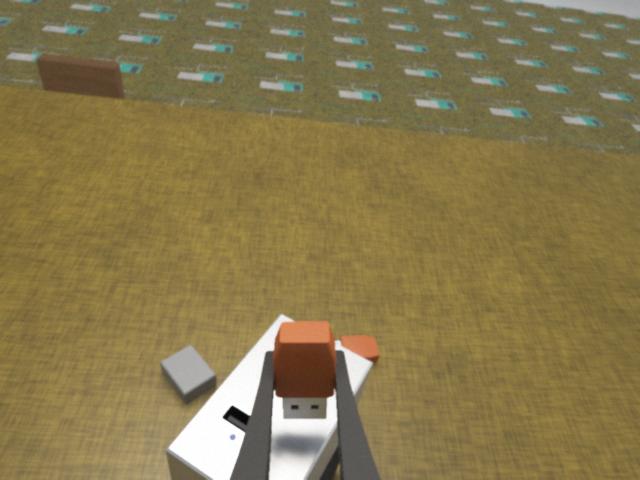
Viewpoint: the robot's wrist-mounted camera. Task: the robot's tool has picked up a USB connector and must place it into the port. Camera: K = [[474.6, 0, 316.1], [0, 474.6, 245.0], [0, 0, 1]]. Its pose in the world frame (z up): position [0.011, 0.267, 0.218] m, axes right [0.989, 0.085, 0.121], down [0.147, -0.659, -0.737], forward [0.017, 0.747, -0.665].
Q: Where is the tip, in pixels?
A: (304, 412)
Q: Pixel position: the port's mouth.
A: (244, 422)
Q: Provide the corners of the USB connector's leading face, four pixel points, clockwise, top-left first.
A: (283, 406), (326, 405), (326, 419), (282, 420)
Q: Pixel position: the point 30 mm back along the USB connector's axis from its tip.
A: (304, 335)
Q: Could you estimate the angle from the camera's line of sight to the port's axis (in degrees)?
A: 27 degrees
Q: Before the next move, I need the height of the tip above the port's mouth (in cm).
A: 1.0 cm
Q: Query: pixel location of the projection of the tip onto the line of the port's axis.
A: (244, 404)
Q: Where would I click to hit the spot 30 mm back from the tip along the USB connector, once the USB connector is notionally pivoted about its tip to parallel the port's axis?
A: (318, 348)
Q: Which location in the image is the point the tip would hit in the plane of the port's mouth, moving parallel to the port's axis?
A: (301, 430)
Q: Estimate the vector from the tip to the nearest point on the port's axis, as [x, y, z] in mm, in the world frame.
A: [-16.6, 0.0, 0.0]
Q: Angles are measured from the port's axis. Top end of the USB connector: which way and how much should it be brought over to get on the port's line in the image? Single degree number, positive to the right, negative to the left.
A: 6°
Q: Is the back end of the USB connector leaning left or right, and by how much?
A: Left, 6°
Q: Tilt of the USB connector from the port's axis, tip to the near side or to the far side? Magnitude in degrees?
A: Near side, 7 degrees
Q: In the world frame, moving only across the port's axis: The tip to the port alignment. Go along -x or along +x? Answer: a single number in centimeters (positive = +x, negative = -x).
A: -1.7
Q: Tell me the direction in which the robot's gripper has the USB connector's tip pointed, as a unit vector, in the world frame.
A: [0.12, -0.11, -0.99]
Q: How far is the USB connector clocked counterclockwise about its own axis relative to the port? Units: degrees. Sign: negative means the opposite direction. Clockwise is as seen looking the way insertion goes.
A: 30
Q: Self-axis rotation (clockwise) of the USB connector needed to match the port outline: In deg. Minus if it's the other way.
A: 30
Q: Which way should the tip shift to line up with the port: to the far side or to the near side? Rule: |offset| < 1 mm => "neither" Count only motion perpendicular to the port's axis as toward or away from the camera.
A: neither
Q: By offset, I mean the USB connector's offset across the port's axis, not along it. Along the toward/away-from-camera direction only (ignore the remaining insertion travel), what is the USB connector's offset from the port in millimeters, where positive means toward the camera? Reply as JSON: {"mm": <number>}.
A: {"mm": 1}
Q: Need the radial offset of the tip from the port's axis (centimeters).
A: 1.7 cm
